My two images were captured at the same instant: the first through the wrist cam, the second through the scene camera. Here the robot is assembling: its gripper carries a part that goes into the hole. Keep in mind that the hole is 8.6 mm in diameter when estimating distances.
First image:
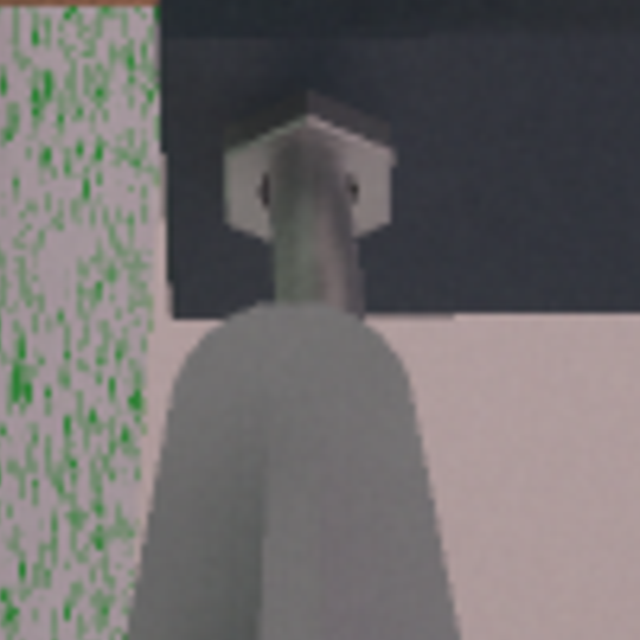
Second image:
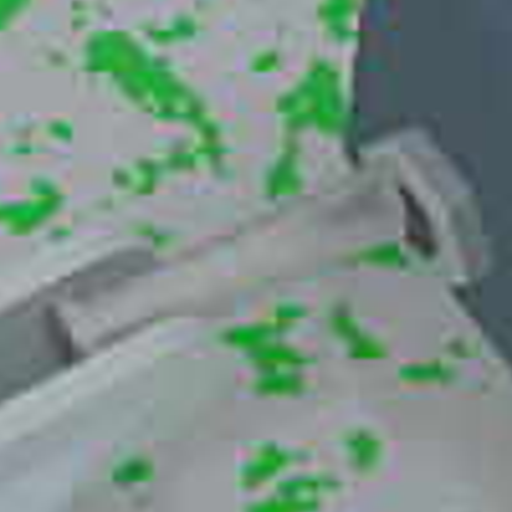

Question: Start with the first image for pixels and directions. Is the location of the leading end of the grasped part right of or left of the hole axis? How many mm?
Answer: 0 mm
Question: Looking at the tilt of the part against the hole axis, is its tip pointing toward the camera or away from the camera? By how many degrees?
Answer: Away, 5°
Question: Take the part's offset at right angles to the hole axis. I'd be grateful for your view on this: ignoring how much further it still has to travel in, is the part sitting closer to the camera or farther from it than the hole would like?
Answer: closer
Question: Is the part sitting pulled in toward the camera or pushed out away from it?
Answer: Pulled in toward the camera, 3 mm.
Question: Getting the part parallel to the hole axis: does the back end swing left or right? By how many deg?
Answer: Left, 3°
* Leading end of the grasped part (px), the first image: (307, 173)
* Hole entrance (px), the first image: (308, 191)
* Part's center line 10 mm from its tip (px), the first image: (315, 263)
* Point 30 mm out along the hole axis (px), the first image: (313, 532)
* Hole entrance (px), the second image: (410, 219)
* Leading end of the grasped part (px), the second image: (388, 200)
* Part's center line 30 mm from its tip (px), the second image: (99, 331)
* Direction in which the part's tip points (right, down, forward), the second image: [0.87, -0.41, 0.27]
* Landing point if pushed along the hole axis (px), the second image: (392, 197)
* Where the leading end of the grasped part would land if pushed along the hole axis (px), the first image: (307, 168)
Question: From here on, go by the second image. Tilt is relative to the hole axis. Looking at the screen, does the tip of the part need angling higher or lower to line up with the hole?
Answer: Higher
